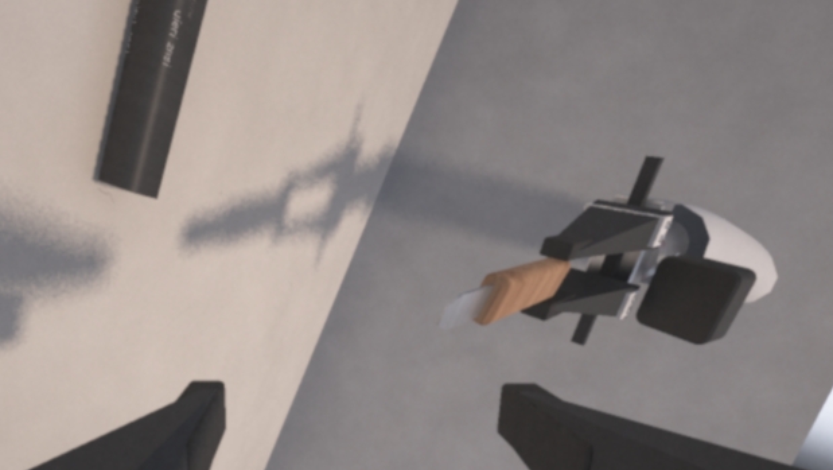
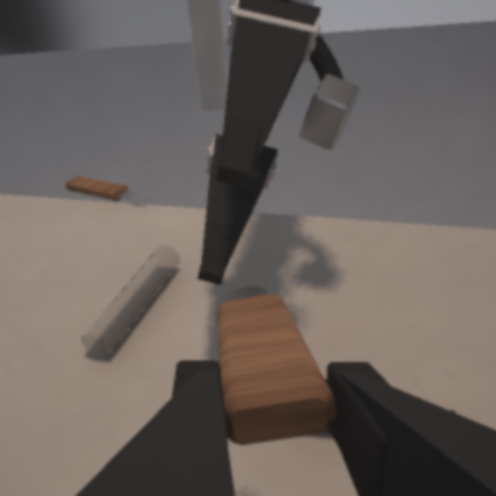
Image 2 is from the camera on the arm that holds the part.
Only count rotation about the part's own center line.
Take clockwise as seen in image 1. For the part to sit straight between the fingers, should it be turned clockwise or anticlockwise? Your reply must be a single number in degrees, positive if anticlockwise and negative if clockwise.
+11
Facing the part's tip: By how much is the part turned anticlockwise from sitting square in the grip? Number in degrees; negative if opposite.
-11
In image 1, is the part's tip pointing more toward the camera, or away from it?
toward
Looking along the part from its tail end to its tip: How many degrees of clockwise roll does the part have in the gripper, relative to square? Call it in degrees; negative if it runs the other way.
-11
